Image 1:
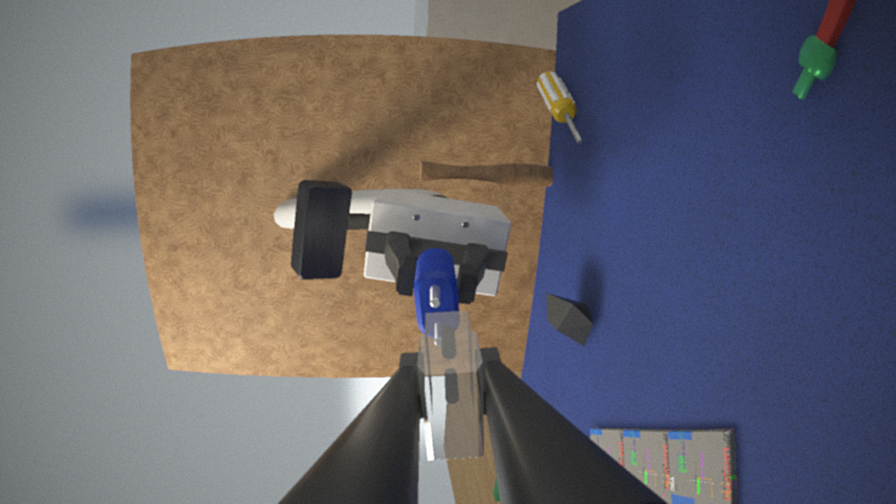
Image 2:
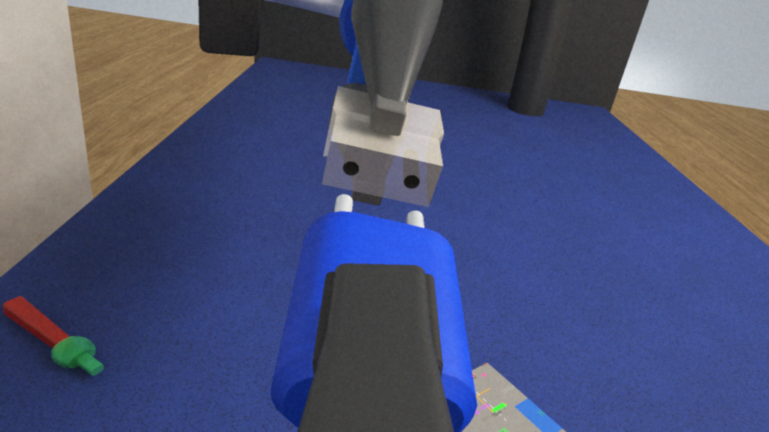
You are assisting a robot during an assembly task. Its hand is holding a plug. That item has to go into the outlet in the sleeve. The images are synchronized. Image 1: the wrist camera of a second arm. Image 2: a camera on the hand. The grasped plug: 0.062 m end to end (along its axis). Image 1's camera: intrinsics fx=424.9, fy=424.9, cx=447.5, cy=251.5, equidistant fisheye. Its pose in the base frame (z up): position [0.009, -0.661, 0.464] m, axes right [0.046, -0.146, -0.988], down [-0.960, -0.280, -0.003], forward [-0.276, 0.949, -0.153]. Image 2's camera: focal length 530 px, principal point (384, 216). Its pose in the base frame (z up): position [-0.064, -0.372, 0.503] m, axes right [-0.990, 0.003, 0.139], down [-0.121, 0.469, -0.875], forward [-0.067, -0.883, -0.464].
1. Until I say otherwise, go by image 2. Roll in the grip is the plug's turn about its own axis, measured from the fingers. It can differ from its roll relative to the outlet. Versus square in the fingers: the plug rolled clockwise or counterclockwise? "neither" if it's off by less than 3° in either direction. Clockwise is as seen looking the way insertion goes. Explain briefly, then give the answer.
Across its tip, its midline runs from (336, 198) to (422, 218)
Square in the fingers, that would run from (335, 207) to (424, 209)
So it's rolled about 14° clockwise
So: clockwise
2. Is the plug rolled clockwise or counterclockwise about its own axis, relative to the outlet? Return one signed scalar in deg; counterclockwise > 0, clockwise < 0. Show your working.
Across its tip, its midline runs from (336, 198) to (422, 218)
Matched to the outlet, that would run from (336, 199) to (422, 217)
So it's rolled about 1° clockwise
So: -1
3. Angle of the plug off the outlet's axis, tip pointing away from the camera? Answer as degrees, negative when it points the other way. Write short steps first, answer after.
Tip at (380, 208)
20 mm back along its center line: (378, 256)
If it were straight, that would be at (378, 256)
The difference has a component of 0.0 px away from the camera
At about 3.38 px/mm, that's 0.0 / 3.38 = 0.0 mm
Its rear end leans asin(0.0 / 20) = 0° that way
So: 0
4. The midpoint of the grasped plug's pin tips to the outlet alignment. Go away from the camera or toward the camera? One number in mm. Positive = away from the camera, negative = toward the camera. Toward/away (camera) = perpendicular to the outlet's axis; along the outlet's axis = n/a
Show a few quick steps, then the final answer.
Image 2: tip at (380, 208), outlet at (381, 175)
Image 1: tip at (437, 323), outlet at (449, 352)
Let g be the gap along the axis, d the offset away from image 2's camera, and s the offset to the right in image 2
s ≈ -0.1 mm
In image 2 it looks 8.7 mm out along the axis: 0.5 g + 0.86 d = 8.7
In image 1 it looks 13.1 mm out along the axis: 0.5 g - 0.18 d - 0.85 s = 13.1
Solving: g = 24.5 mm, d = -4.1 mm
So: 4.1
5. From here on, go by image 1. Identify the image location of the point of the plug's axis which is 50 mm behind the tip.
(436, 283)
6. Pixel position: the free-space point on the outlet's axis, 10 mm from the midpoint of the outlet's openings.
(448, 340)
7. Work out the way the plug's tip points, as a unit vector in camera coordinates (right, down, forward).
[0.03, 0.27, -0.96]
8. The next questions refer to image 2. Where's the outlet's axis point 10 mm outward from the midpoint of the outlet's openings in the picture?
(380, 192)
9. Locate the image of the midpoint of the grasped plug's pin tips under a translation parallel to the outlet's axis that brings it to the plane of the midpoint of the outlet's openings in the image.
(381, 162)
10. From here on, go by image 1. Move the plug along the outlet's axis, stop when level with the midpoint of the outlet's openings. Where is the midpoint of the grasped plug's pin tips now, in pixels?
(437, 350)
